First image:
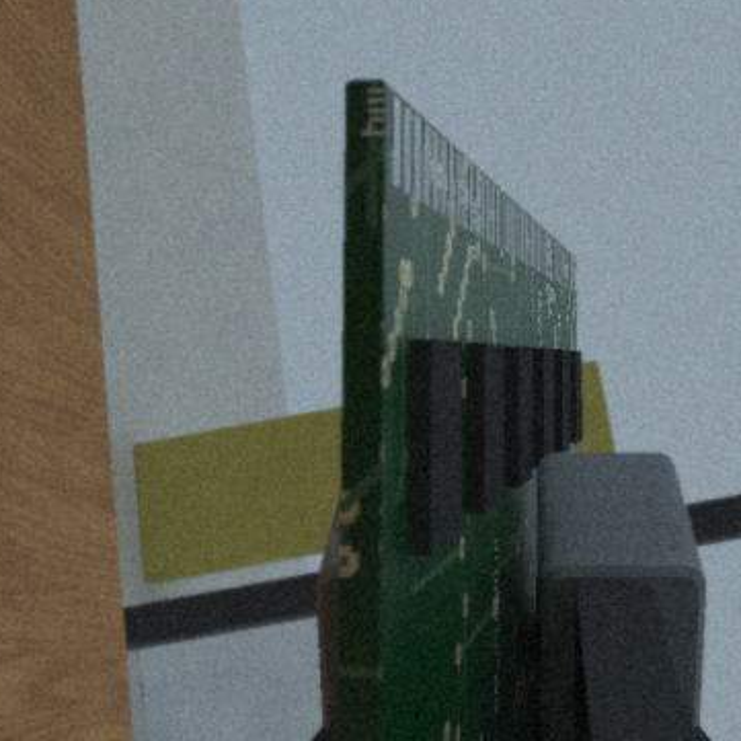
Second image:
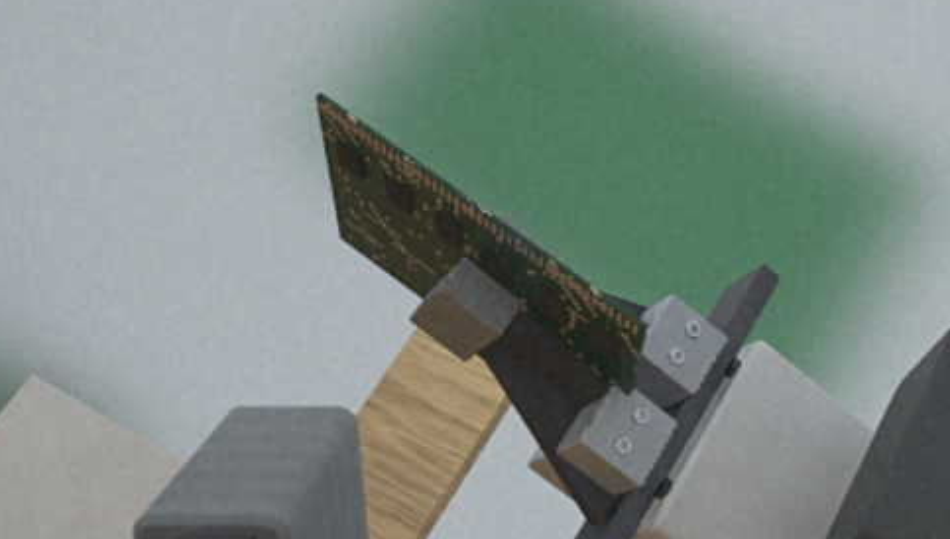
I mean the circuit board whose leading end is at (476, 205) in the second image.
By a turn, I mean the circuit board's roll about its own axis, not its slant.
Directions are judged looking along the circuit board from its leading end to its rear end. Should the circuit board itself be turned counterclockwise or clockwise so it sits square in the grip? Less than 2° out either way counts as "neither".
Counterclockwise
